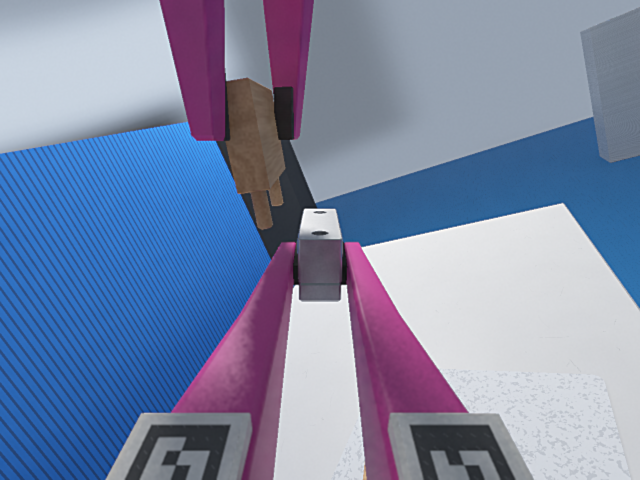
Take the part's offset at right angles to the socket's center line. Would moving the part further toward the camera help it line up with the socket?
Yes
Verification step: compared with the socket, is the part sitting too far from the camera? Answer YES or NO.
YES
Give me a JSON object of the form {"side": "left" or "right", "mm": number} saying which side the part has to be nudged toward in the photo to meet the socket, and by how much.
{"side": "right", "mm": 19.9}
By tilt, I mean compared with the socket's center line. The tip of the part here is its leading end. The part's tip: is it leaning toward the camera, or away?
away
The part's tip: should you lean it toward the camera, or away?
toward
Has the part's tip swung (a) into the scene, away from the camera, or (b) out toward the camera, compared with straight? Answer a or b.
a
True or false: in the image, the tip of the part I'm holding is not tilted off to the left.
True
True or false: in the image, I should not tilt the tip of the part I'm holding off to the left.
False
